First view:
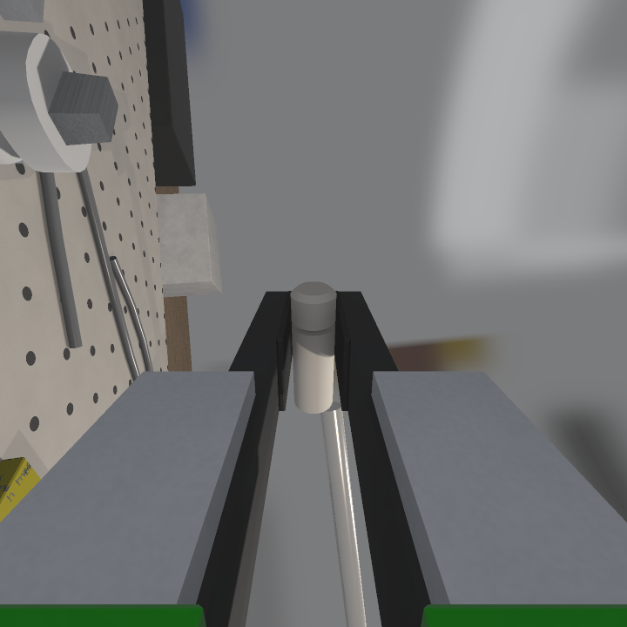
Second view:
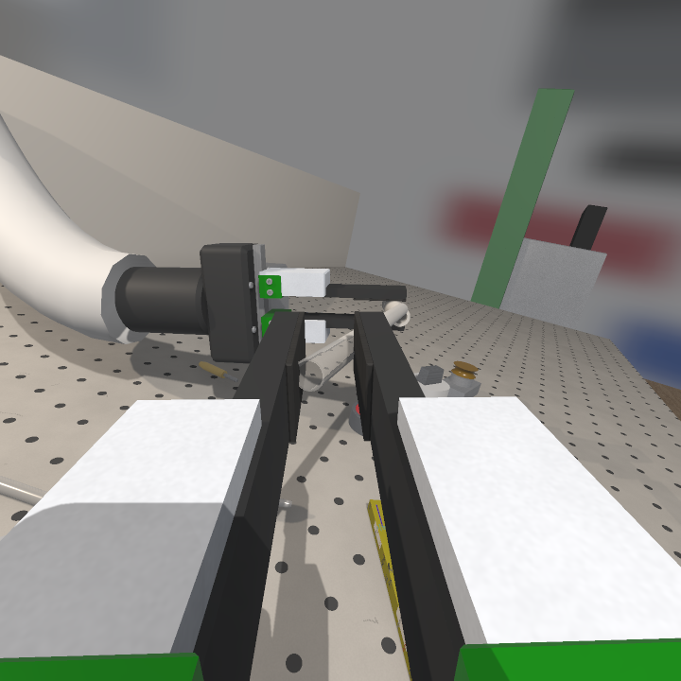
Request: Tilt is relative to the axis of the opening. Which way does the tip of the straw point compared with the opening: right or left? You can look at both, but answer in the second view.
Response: Right
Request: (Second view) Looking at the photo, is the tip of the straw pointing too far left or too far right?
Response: It's pointing too far right.
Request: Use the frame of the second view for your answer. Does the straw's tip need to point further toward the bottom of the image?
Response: No
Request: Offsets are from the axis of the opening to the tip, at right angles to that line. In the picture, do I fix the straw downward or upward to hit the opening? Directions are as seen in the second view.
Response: Fix it downward in the picture.
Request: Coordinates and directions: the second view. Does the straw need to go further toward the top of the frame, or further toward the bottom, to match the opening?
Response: Further toward the bottom
